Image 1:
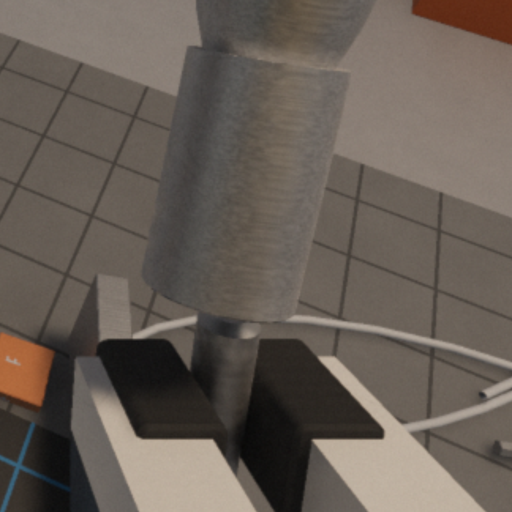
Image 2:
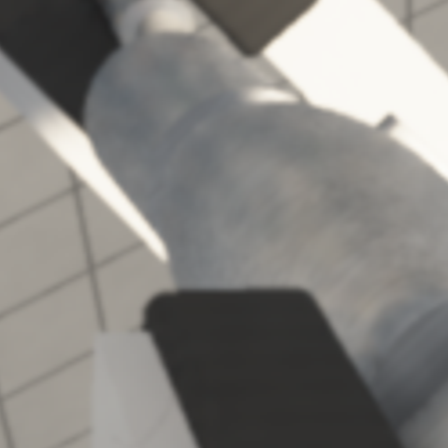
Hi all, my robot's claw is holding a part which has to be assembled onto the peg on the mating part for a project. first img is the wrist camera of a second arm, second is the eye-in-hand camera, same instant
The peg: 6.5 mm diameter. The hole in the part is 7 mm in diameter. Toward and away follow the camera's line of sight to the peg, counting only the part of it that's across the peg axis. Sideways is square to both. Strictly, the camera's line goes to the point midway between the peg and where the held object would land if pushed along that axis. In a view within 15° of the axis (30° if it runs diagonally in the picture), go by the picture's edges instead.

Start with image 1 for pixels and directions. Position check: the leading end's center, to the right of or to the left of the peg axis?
Left
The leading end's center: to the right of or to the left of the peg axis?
Left
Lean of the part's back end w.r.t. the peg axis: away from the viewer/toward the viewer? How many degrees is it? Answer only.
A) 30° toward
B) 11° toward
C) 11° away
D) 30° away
C
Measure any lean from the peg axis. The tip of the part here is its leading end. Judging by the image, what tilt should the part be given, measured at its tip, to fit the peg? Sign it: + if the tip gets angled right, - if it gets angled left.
4°
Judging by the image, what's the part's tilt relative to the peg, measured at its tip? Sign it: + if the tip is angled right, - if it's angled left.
-4°
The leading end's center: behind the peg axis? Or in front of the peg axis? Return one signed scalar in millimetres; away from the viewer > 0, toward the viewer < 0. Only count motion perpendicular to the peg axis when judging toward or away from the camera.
-5.2
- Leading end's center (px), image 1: (215, 293)
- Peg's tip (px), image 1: (230, 312)
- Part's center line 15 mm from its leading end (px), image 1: (246, 149)
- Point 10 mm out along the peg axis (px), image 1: (242, 228)
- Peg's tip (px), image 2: (160, 34)
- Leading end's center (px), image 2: (171, 117)
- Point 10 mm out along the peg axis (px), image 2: (188, 81)
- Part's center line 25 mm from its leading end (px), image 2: (252, 193)
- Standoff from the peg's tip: 4.8 mm
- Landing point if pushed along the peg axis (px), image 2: (158, 93)
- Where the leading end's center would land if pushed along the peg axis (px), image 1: (209, 334)
